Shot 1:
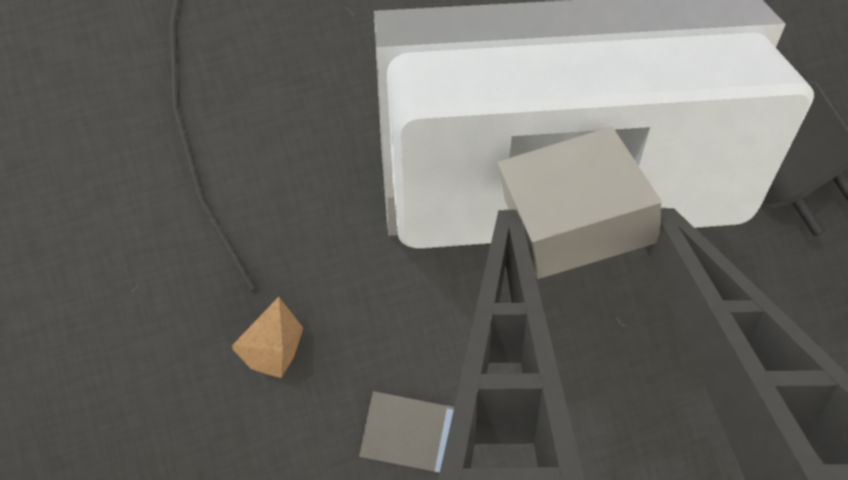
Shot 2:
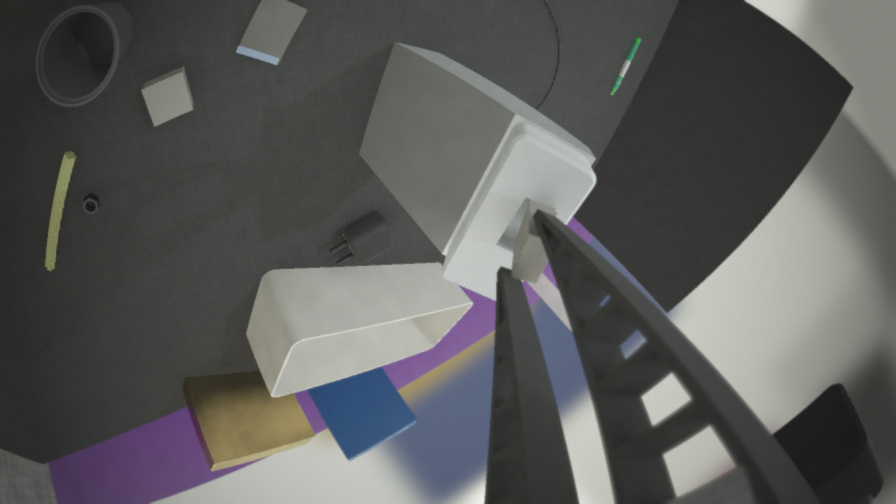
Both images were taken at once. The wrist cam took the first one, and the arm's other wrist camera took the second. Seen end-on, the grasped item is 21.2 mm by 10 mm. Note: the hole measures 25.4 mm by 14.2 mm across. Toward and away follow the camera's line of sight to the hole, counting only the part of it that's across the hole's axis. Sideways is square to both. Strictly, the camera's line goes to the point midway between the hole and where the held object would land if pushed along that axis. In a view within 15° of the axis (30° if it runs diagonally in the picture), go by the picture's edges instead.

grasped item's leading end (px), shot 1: [556, 164]
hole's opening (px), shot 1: [575, 162]
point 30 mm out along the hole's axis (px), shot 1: [624, 284]
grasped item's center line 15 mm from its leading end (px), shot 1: [585, 219]
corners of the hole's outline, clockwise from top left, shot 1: [511, 136], [650, 126], [633, 185], [505, 194]
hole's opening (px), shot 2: [525, 229]
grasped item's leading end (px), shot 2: [533, 225]
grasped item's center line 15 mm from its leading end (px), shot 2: [533, 250]
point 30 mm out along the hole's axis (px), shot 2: [525, 279]
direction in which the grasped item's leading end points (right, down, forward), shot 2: [0.22, -0.66, 0.72]
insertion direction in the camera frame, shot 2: [0.19, -0.59, 0.78]
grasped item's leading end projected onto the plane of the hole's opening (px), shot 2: [533, 223]
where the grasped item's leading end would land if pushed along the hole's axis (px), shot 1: [554, 158]
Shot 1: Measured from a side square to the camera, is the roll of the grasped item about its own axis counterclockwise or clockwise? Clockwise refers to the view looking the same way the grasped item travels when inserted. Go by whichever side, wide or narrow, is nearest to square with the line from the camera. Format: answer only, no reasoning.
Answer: clockwise
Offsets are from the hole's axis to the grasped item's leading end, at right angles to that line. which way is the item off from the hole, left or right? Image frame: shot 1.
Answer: left
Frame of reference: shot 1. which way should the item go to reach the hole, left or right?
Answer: right
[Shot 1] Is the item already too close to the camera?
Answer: Yes
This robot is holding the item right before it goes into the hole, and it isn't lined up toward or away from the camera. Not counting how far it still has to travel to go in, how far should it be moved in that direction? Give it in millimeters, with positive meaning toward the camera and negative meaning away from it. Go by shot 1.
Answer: -3 mm
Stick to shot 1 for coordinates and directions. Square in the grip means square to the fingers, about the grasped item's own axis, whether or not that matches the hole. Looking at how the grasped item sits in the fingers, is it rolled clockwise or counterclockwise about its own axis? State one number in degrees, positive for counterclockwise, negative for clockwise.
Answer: +13
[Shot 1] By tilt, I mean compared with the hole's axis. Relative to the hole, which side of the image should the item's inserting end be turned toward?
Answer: Right
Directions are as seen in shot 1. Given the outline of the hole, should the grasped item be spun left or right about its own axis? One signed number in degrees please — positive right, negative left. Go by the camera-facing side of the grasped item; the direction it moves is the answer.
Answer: +13
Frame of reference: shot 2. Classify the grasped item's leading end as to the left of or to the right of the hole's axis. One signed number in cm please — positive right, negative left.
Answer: +0.3
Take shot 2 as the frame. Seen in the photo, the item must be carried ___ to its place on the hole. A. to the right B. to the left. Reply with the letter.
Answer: B
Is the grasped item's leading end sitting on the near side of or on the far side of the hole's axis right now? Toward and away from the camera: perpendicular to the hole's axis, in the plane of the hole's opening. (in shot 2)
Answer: near side
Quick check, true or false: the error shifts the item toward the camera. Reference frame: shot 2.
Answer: True
